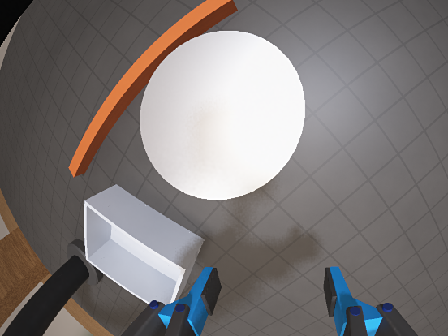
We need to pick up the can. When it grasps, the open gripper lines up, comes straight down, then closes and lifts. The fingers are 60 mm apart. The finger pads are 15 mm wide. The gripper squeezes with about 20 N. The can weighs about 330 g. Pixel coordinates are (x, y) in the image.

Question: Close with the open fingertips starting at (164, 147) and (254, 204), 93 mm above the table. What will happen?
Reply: It slips out as the fingers close.
